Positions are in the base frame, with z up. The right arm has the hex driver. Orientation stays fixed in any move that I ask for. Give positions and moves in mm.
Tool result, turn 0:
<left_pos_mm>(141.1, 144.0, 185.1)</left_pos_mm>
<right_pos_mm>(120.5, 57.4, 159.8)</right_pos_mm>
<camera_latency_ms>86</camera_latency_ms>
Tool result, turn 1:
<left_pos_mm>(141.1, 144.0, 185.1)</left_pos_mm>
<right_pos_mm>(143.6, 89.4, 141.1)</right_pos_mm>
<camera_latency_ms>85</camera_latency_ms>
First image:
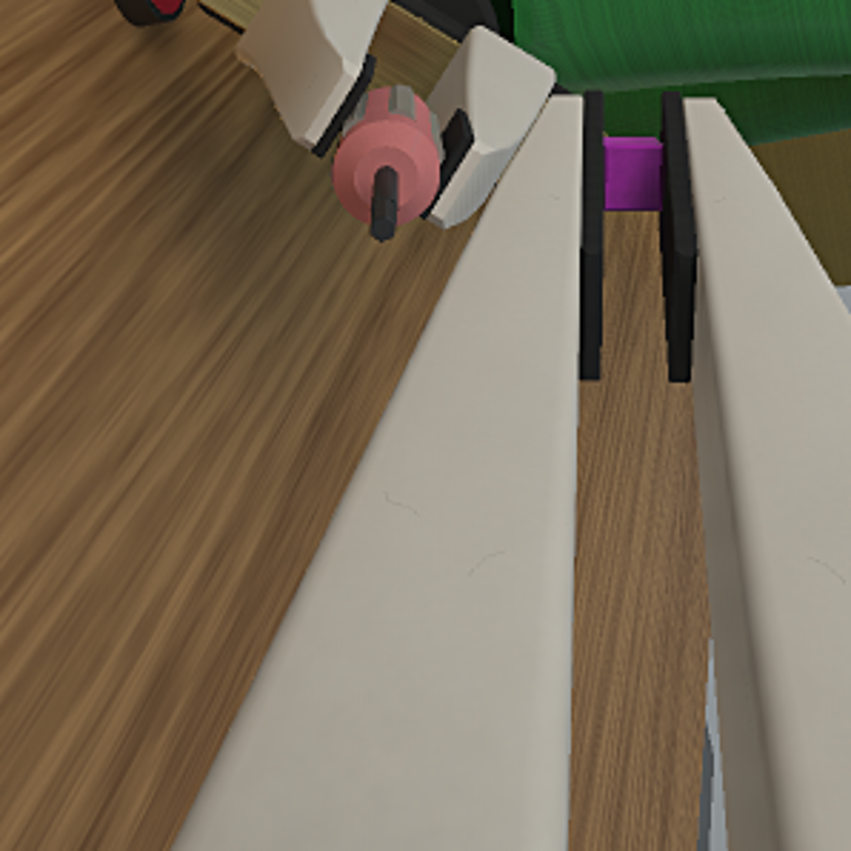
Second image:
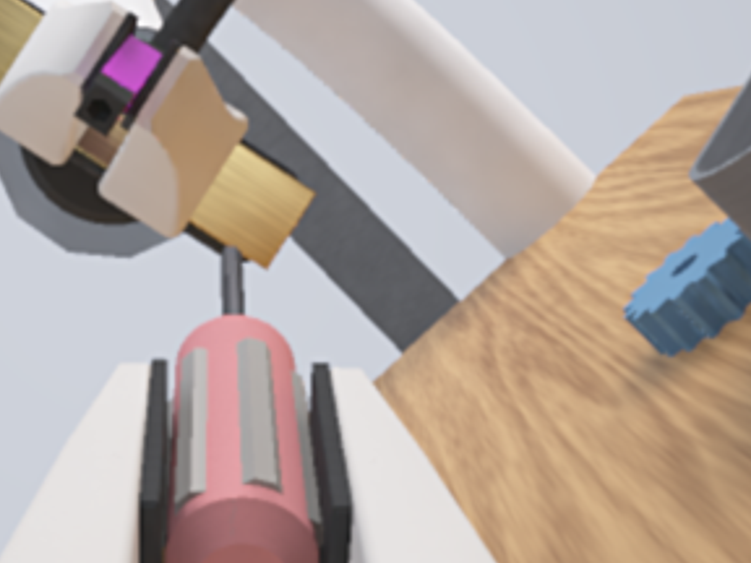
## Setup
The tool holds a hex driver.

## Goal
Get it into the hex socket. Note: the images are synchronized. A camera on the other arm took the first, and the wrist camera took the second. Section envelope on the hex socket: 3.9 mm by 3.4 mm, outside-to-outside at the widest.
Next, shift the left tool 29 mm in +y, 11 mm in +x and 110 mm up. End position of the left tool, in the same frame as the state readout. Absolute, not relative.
(152.1, 173.0, 295.1)
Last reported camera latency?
85 ms
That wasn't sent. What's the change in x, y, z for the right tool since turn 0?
(23.1, 32.0, -18.7)
